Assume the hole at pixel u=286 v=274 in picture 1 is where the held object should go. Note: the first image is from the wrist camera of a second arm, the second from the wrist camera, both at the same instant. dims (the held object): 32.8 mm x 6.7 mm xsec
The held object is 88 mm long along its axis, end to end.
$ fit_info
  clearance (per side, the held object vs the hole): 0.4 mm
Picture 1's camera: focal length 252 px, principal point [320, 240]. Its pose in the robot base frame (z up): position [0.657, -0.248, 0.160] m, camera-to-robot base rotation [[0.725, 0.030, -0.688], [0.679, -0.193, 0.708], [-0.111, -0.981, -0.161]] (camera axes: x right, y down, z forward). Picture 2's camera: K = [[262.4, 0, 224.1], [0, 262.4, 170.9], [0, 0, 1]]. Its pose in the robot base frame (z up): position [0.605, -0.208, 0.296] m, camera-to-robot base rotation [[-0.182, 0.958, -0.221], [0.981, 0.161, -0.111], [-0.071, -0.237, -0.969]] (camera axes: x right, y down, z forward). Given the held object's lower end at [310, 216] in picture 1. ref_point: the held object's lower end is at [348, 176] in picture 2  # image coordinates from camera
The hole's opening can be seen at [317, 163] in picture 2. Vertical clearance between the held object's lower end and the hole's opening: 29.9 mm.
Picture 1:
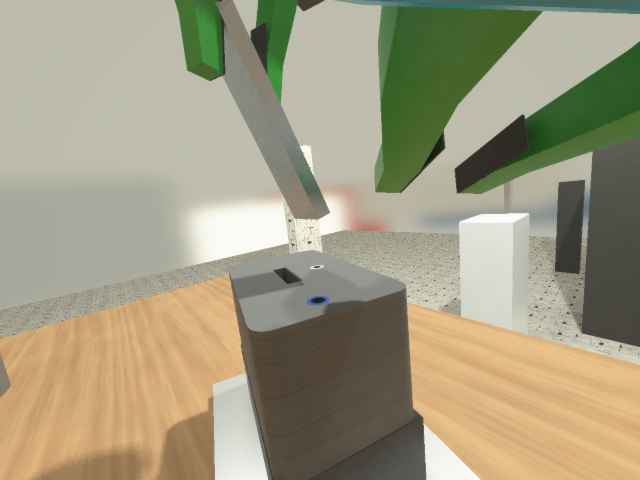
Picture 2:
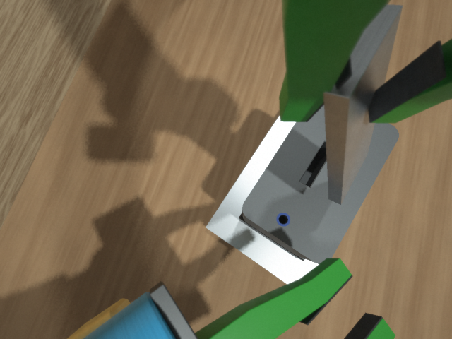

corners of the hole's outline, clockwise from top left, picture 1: [272, 269], [284, 266], [302, 280], [288, 283]
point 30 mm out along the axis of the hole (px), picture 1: [278, 219]
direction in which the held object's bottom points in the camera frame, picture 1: [0.42, 0.86, 0.27]
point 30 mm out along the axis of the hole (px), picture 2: [331, 149]
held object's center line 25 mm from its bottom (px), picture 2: [350, 155]
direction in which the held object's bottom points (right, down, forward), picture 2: [0.35, 0.41, 0.84]
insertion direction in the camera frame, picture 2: [0.07, 0.24, 0.97]
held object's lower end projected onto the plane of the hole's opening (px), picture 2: [330, 186]
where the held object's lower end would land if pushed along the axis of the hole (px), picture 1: [317, 271]
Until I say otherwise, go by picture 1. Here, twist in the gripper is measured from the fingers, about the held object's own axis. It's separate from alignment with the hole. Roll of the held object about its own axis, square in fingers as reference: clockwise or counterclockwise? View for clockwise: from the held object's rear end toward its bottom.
clockwise
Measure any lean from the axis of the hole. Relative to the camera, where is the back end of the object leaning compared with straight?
Toward the camera
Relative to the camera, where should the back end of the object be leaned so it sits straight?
Away from the camera
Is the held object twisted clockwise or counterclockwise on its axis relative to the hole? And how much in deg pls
2 degrees counterclockwise
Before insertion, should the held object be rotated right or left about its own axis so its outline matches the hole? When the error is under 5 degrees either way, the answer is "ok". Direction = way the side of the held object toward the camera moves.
ok
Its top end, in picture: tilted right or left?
left
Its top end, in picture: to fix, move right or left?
right
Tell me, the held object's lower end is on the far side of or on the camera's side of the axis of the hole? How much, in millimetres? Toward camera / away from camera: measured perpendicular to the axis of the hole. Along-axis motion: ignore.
4 mm to the camera's side
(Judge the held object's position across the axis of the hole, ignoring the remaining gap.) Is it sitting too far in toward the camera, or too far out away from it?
Too far in toward the camera
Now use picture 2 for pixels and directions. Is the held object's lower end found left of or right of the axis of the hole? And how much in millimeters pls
7 mm right
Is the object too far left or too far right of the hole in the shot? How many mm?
Right, 7 mm
